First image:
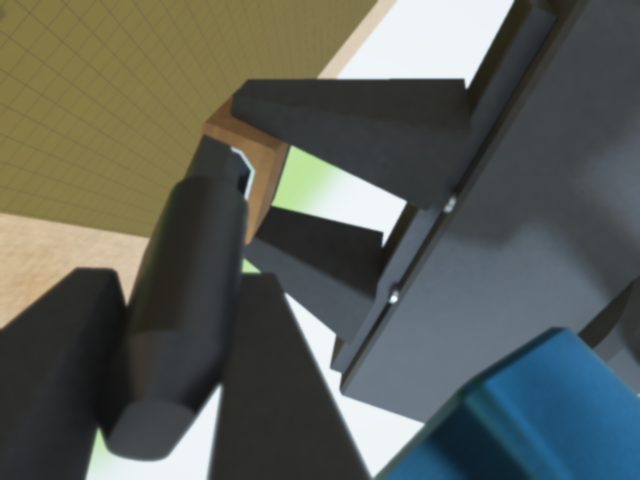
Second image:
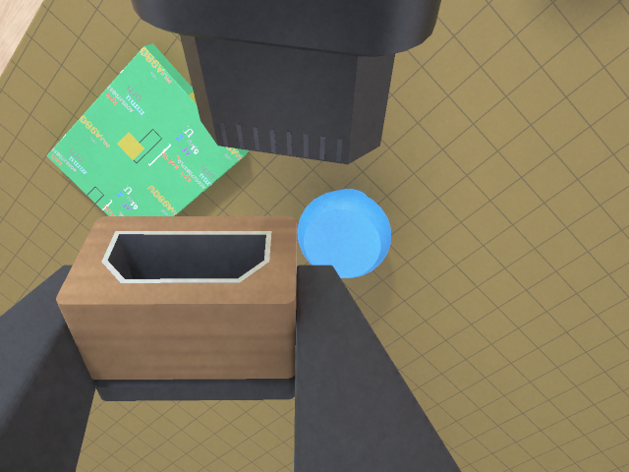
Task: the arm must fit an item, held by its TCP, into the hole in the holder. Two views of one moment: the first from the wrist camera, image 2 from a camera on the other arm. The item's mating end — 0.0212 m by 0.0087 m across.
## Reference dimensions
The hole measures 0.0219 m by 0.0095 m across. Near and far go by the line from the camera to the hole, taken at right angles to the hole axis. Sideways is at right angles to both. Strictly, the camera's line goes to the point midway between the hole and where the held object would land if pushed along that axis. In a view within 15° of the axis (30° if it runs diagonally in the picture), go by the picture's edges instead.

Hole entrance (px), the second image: [187, 255]

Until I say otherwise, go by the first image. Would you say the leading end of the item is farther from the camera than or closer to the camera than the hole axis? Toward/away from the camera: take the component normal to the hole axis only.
Closer

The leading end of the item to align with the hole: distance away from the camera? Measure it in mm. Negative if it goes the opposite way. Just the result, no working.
14.3
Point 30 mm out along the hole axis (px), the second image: [145, 41]
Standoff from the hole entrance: 20.3 mm
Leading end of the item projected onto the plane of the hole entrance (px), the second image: [292, 258]
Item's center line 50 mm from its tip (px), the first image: [153, 415]
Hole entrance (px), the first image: [227, 188]
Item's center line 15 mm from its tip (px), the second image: [285, 8]
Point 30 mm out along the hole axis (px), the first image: [172, 262]

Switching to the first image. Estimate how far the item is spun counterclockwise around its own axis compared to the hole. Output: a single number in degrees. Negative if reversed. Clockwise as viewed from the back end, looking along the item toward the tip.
-12

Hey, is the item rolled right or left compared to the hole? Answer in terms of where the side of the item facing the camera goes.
Right
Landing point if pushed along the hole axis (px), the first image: [241, 138]
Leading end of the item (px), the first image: [206, 182]
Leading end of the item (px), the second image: [290, 129]

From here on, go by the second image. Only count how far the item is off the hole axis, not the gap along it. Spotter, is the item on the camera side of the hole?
Yes
